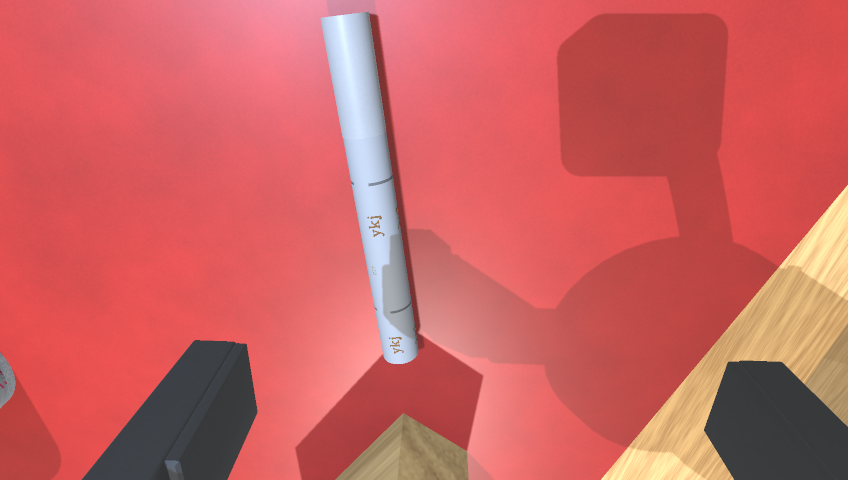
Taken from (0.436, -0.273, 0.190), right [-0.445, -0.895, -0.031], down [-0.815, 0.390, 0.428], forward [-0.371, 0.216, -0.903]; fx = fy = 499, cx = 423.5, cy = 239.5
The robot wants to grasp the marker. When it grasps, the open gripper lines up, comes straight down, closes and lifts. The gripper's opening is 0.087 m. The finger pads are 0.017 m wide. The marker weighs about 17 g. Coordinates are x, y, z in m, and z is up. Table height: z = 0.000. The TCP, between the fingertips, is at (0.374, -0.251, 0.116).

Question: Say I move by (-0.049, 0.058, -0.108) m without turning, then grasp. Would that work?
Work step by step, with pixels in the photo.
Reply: Open fingertips: (291, 335) and (485, 342)
Their height above the table: 0.008 m
Way in: clear.
The fingers overlap it by 0.008 m from their tips.
Width at the pads: 0.017 m
Once gripped, the pads press on it about 5° from head-on.
Weight: about 17 g
Center of mass: (376, 208), 0.064 m horizontally from the middle of where it's gripped
The pads can hold that.
Answer: Yes.

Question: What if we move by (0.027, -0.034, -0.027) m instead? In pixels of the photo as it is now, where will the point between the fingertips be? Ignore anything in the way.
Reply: (573, 147)

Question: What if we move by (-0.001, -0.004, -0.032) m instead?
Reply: (490, 294)

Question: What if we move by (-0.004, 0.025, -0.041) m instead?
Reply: (393, 323)

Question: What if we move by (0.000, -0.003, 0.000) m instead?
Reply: (495, 382)
